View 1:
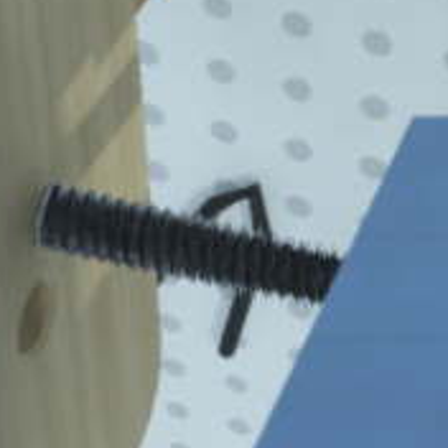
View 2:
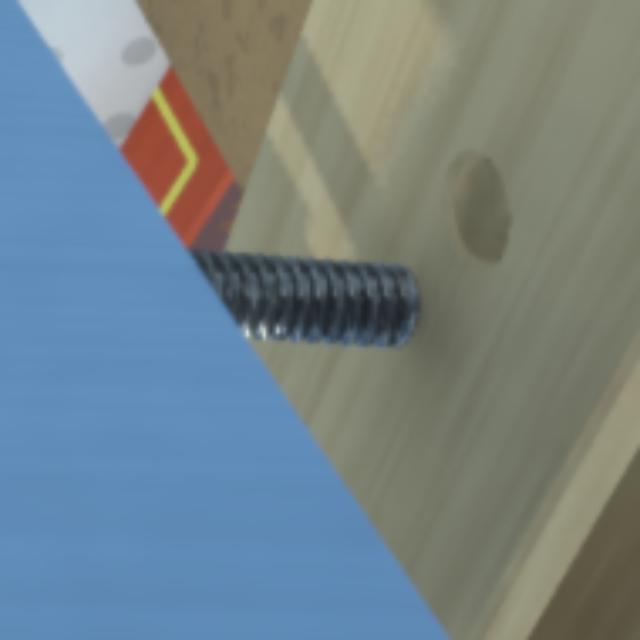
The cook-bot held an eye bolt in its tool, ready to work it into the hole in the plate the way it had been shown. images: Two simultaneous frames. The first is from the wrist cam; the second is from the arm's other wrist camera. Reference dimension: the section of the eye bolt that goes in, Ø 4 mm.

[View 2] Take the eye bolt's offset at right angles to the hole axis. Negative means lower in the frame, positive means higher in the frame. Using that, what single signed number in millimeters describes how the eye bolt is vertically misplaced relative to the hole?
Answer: -3.8 mm
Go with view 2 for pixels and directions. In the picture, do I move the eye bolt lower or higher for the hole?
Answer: Move it higher in the picture.
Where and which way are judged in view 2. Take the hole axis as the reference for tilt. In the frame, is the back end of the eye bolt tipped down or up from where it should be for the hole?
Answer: up
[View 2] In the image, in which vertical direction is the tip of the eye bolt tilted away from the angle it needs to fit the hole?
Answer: Down
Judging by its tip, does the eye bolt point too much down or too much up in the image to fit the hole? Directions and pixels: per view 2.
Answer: down
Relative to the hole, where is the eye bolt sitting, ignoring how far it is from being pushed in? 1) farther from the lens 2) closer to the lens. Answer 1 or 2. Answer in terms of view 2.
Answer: 1
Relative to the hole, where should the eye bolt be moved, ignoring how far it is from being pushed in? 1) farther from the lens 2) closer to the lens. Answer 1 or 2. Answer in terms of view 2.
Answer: 2
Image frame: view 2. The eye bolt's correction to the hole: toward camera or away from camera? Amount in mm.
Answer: Toward camera, 6.4 mm.
